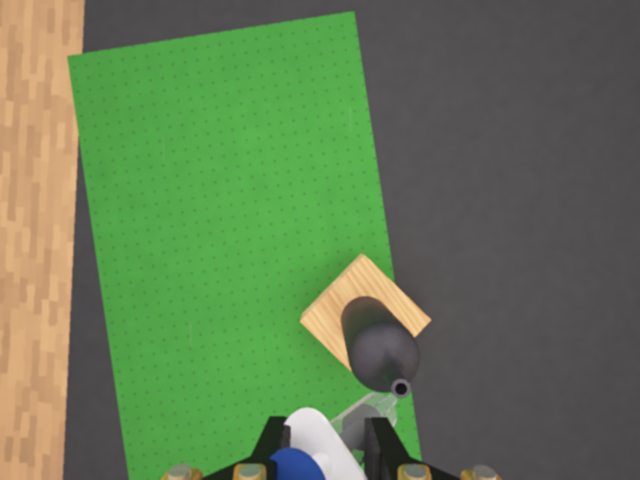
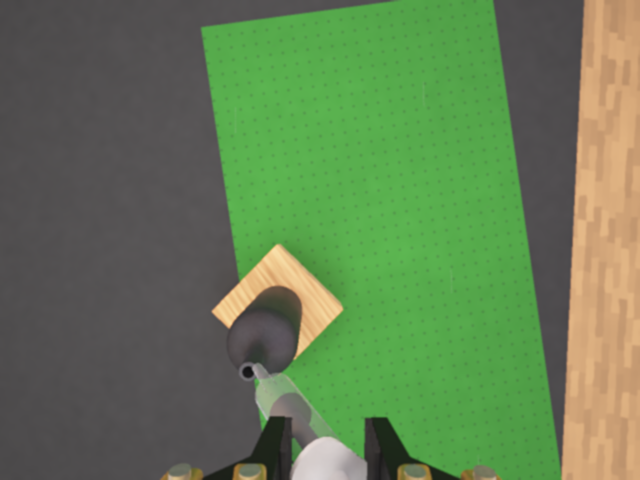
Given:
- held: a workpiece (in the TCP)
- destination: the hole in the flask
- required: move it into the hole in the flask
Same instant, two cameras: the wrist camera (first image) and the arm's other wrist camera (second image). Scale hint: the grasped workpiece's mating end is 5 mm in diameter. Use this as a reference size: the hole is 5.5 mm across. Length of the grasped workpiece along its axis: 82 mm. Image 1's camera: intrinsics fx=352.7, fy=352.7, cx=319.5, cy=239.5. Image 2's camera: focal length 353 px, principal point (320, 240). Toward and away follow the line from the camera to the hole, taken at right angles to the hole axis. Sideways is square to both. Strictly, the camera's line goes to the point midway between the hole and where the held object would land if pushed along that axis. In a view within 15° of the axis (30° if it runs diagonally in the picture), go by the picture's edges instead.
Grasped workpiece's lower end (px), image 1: (392, 399)
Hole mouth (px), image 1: (401, 388)
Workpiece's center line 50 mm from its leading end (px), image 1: (347, 440)
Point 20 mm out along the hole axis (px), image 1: (412, 410)
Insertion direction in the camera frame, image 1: [0.01, 0.00, 1.00]
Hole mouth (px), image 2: (248, 372)
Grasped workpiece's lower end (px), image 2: (257, 367)
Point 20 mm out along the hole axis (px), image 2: (238, 391)
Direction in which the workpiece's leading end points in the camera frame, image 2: [-0.47, -0.14, 0.87]
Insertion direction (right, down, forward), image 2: [-0.02, -0.01, 1.00]
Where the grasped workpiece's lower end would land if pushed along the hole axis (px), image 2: (258, 365)
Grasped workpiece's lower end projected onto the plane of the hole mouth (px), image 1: (391, 395)

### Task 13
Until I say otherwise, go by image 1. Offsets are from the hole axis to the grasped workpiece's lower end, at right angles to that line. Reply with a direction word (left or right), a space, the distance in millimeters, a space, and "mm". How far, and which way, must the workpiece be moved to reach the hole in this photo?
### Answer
right 5.3 mm

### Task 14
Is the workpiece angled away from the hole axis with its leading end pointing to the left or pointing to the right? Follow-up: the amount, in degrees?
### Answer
Right, 20.6°

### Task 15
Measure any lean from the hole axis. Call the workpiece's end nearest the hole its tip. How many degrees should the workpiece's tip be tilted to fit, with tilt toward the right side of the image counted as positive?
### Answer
-20.6°

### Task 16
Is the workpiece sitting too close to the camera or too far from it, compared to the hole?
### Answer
Too far

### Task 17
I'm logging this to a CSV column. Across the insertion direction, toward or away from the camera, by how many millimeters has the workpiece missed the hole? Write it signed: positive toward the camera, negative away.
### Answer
-0.9

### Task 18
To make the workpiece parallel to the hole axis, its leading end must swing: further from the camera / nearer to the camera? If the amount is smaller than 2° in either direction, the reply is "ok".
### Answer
Nearer

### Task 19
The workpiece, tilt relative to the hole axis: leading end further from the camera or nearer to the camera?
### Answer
Further
